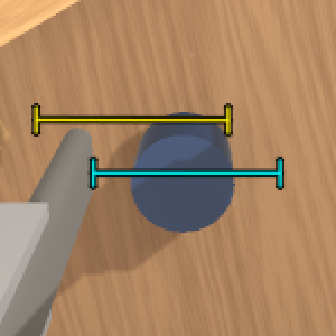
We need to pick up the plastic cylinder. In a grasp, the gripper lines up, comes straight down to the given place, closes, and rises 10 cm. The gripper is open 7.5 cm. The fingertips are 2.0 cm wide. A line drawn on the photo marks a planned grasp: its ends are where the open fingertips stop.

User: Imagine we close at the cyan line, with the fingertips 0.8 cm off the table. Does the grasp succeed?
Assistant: Yes.
